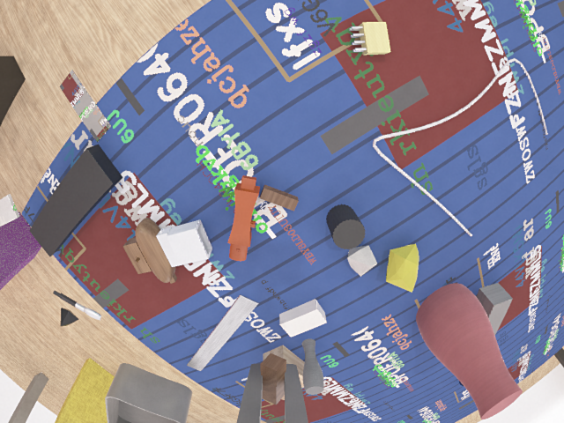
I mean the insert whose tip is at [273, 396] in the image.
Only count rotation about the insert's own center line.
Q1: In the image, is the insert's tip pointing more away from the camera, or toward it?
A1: away

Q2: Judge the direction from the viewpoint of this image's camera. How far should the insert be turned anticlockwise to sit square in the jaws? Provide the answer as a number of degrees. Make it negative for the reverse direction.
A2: 31
